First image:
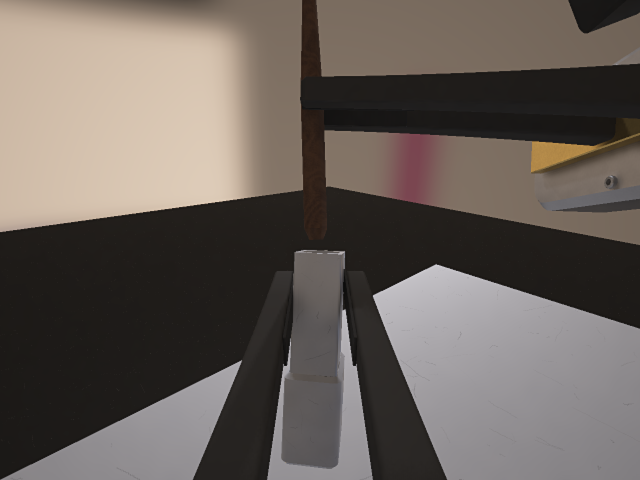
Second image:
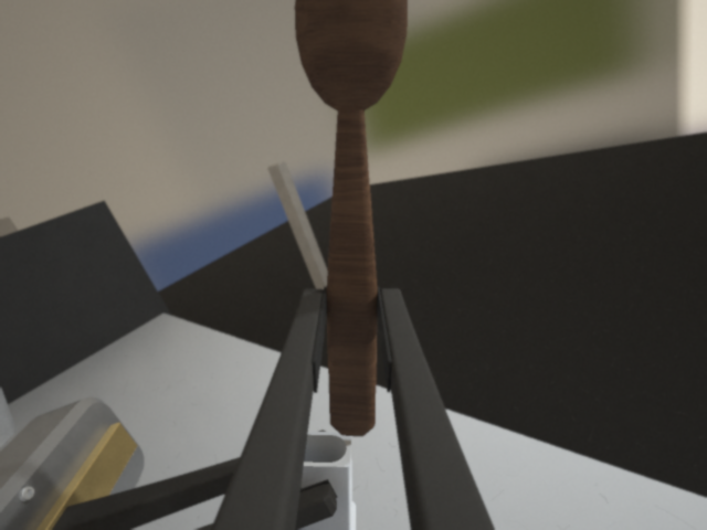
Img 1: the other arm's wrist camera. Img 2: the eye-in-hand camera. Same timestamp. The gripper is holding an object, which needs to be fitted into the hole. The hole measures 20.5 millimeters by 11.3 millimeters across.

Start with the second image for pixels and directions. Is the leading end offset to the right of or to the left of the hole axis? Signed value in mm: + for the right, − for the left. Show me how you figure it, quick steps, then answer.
Leading end at (352, 432), hole at (316, 448)
Gap along the axis ≈ 3.9 mm
Pushed straight in, it lands at (352, 440)
Its miss has a component of 36.0 px to the right
Scale that way ≈ 2.9 px/mm
Offset = 36.0 / 2.9 = 12.4 mm
Answer: 12.4

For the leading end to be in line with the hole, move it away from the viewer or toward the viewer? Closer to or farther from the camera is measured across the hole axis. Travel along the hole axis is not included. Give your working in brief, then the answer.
The second image: leading end at (352, 432), hole at (316, 448)
The first image: leading end at (316, 239), hole at (322, 251)
Let g be the gap along the axis, d the offset away from the second image's camera, and s the offset to the right in the second image
s ≈ 12.4 mm
In the second image it looks 3.7 mm out along the axis: 0.67 g + 0.74 d - 0.05 s = 3.7
In the first image it looks 4.4 mm out along the axis: 1.0 g + 0.04 s = 4.4
Solving: g = 3.9 mm, d = 2.3 mm
Answer: toward

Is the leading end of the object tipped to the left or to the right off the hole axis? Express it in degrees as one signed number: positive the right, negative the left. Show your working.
Leading end at (352, 432)
50 mm back along its center line: (351, 298)
If it were straight, that would be at (351, 303)
The difference has a component of 0.6 px to the right
At about 3.32 px/mm, that's 0.6 / 3.32 = 0.2 mm
Its back end leans asin(0.2 / 50) = 0° that way
Answer: 0

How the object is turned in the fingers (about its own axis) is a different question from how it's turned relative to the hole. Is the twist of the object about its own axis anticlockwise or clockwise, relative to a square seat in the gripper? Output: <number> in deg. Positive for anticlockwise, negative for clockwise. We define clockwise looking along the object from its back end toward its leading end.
-6

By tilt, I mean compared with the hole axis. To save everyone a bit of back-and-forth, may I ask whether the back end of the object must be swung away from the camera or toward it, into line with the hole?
Toward

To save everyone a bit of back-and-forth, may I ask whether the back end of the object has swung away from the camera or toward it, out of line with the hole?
Away

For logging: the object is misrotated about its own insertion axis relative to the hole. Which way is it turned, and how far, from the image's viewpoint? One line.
clockwise 4 degrees
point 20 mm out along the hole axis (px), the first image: (324, 191)
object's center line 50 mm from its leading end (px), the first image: (312, 102)
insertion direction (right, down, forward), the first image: [-0.04, 1.00, 0.01]
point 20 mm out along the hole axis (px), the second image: (314, 401)
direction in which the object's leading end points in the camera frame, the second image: [0.00, 0.95, 0.31]
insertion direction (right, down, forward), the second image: [0.00, 0.93, 0.37]
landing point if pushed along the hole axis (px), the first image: (316, 250)

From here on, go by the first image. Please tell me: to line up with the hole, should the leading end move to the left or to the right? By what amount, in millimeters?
right, 2.1 mm
